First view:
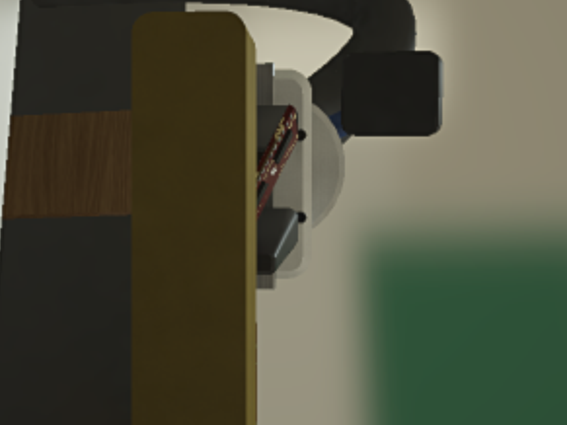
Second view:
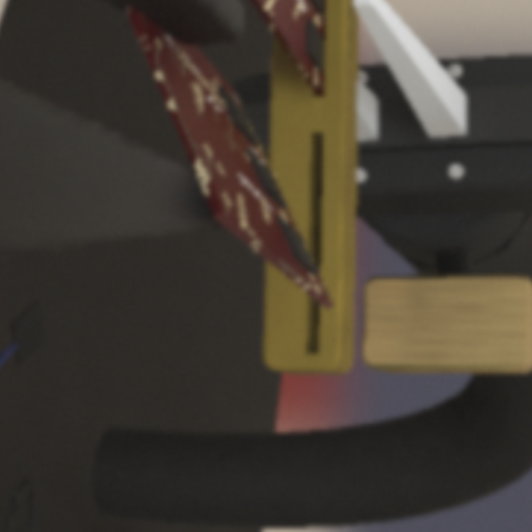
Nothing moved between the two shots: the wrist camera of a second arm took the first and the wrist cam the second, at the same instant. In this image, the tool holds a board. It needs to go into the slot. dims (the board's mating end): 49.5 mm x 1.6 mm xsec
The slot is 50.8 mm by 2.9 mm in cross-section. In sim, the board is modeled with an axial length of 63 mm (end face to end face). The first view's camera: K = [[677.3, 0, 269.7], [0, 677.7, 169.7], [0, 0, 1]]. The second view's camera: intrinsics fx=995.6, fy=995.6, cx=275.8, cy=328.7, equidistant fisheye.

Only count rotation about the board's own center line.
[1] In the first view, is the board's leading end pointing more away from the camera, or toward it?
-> toward
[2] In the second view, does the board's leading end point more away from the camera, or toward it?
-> away
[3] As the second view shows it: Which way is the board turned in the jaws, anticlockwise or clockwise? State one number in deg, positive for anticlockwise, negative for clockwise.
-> 27
